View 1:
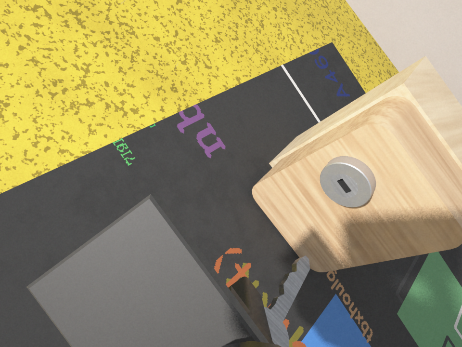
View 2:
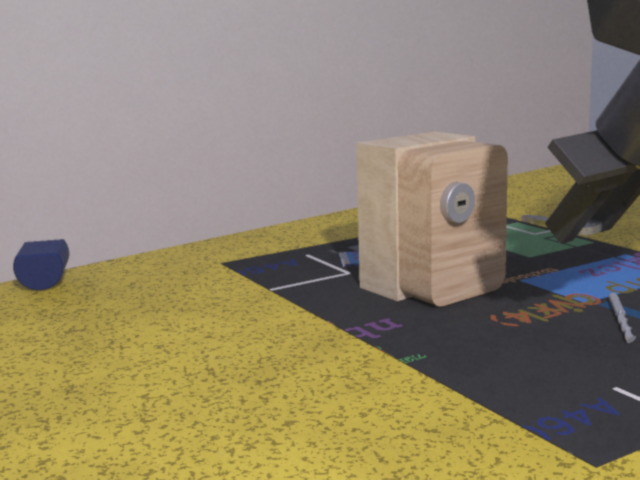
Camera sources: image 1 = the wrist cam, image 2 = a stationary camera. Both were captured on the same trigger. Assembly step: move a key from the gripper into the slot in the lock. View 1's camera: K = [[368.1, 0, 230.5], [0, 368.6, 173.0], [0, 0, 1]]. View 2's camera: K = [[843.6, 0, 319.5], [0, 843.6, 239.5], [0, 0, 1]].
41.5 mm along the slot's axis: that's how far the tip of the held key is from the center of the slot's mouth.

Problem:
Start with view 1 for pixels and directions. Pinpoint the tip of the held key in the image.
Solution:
[304, 258]
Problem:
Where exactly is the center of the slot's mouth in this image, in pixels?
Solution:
[344, 185]
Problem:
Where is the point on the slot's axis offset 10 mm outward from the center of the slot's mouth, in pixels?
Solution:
[335, 198]
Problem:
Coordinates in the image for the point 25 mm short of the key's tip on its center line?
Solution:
[276, 310]
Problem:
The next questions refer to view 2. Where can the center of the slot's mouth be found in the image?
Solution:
[461, 203]
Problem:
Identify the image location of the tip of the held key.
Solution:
[522, 217]
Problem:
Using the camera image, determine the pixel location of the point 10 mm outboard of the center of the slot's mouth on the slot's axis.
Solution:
[473, 205]
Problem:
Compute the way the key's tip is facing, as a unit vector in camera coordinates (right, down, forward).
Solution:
[-0.66, -0.14, 0.74]
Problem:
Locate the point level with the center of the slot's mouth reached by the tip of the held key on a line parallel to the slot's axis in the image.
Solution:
[468, 206]
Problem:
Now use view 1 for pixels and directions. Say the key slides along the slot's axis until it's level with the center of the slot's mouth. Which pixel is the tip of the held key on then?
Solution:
[346, 198]
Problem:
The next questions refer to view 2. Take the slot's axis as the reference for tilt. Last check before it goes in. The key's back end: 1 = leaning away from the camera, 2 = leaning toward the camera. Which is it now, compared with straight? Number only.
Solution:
1
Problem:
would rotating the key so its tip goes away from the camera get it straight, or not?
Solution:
yes
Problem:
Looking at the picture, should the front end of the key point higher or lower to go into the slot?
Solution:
higher
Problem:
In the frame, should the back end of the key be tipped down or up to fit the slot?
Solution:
down
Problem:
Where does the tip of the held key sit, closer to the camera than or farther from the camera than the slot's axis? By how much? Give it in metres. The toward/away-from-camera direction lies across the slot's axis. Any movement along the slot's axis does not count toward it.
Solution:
Farther, 0.0065 m
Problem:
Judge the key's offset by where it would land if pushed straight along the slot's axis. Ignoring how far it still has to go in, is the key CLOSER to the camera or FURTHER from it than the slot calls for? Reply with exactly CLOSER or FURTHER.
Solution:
FURTHER
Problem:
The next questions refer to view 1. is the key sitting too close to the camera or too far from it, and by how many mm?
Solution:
too far from the camera, 5.4 mm
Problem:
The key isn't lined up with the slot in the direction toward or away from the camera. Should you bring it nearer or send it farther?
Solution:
Nearer
